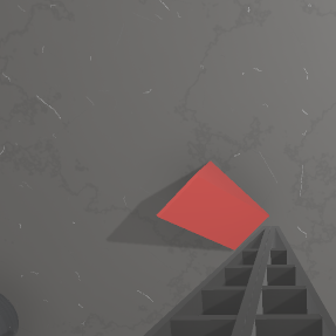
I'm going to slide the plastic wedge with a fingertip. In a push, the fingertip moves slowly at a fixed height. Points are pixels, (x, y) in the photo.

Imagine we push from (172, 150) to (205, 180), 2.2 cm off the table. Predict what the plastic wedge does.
It slides, and turns clockwise by about 20° (seen from above).
